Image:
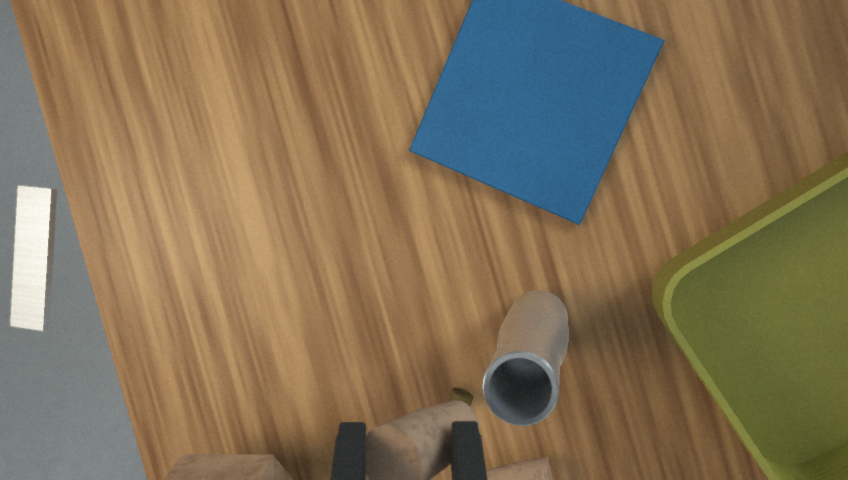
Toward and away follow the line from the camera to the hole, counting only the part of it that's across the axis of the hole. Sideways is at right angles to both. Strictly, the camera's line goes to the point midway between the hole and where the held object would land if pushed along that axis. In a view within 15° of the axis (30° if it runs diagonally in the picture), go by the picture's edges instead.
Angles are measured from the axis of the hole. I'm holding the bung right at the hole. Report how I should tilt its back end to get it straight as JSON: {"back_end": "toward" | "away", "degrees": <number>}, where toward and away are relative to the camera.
{"back_end": "toward", "degrees": 9.0}
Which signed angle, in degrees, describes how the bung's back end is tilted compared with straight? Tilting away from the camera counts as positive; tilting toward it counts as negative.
+9.0°
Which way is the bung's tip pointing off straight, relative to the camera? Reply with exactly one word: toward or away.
toward
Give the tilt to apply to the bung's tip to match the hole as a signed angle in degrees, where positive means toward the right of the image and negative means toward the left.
-19.2°
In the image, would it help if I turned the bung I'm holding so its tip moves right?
No
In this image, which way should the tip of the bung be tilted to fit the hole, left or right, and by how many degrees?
Left, 19.2 degrees
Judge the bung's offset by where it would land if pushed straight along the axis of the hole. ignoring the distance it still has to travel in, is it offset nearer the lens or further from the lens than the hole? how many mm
further from the lens, 13 mm
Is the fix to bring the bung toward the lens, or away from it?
Toward the lens, 13 mm.
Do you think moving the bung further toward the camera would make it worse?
No
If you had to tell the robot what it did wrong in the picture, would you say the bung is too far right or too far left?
I'd say it's too far left.
